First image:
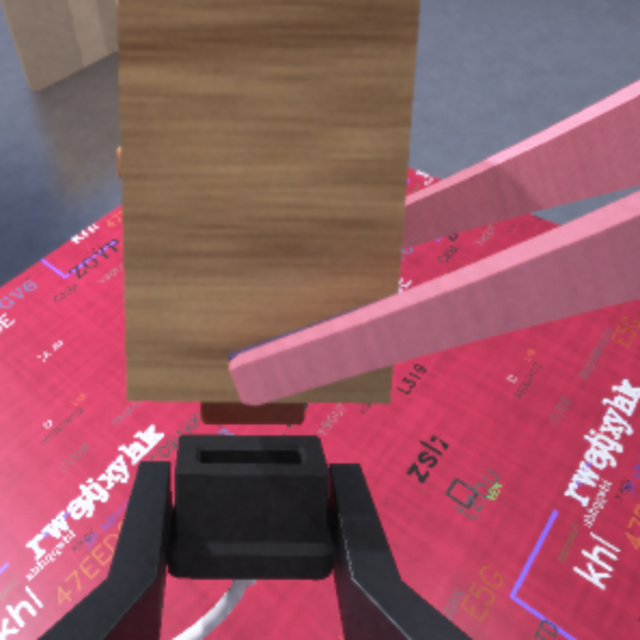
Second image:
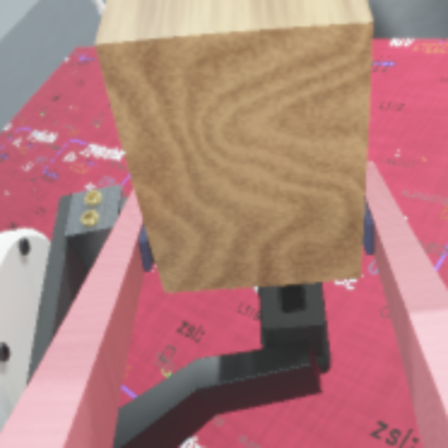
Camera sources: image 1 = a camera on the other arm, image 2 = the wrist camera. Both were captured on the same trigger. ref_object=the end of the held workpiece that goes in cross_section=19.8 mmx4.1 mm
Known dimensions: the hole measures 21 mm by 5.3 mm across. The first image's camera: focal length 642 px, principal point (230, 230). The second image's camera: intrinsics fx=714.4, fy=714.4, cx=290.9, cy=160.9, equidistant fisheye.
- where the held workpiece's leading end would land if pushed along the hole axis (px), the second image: (265, 276)
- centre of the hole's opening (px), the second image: (289, 275)
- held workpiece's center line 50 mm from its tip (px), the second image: (244, 80)
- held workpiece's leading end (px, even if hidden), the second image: (262, 248)
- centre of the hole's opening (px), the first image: (250, 453)
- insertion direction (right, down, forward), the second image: [0.04, 0.71, 0.70]
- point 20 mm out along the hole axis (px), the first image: (252, 363)
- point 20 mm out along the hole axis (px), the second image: (286, 222)
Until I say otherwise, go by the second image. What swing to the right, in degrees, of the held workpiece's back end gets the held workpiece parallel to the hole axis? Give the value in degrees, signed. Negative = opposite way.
0
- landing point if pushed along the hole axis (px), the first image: (251, 470)
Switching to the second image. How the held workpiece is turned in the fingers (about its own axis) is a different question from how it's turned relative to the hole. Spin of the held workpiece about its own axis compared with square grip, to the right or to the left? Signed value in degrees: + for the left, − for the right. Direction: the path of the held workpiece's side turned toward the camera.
0
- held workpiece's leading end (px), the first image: (252, 419)
